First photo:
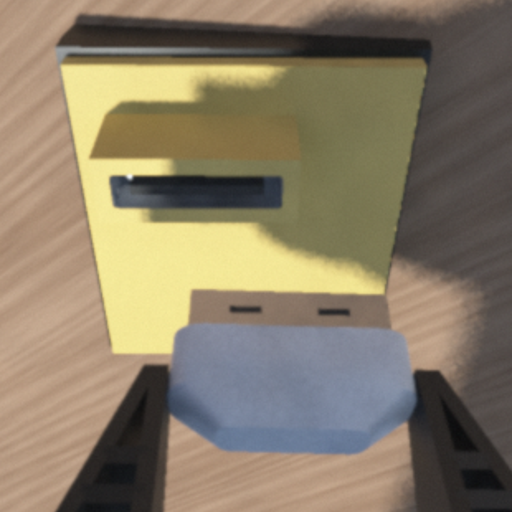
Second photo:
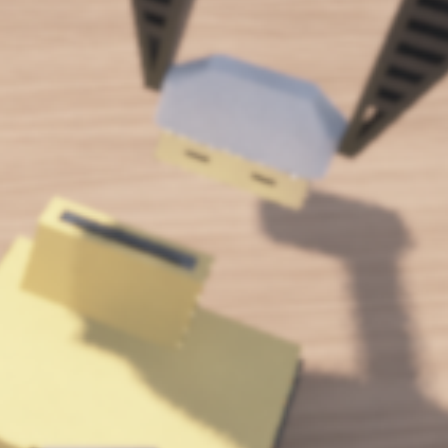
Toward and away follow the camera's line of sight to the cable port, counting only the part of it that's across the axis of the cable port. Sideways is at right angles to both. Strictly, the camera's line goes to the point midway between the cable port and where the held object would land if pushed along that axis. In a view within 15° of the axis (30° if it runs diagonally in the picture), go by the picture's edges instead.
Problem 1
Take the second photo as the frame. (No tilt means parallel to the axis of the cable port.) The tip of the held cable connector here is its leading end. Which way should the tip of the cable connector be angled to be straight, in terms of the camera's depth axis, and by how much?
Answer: Toward the camera, 9.0°
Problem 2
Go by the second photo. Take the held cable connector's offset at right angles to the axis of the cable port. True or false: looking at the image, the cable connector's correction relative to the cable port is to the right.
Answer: False
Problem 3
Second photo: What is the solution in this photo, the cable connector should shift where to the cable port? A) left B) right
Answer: A
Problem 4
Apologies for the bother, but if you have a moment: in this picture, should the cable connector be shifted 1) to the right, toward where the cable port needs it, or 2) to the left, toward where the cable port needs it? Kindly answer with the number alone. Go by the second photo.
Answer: 2
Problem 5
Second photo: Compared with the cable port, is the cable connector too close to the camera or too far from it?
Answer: Too close
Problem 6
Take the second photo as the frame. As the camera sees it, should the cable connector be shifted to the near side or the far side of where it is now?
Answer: the far side
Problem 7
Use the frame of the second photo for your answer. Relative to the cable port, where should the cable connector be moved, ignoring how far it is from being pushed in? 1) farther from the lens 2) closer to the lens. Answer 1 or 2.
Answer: 1
